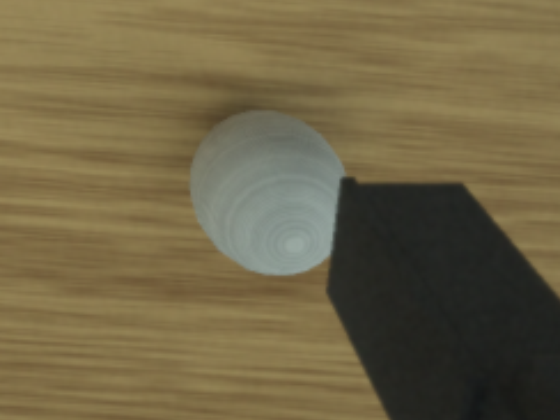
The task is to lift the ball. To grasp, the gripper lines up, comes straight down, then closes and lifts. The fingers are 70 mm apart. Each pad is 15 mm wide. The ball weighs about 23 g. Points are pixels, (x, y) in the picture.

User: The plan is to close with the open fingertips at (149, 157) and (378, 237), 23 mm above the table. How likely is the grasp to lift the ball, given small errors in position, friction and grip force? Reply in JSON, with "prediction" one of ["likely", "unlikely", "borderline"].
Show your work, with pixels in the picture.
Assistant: Way in: clear.
The fingers overlap it by 19 mm from their tips.
Width at the pads: 40 mm
Once gripped, the pads press on it about 10° from head-on.
Weight: about 23 g
Center of mass: (267, 189), 1 mm horizontally from the middle of where it's gripped
The pads can hold that.
Answer: {"prediction": "likely"}
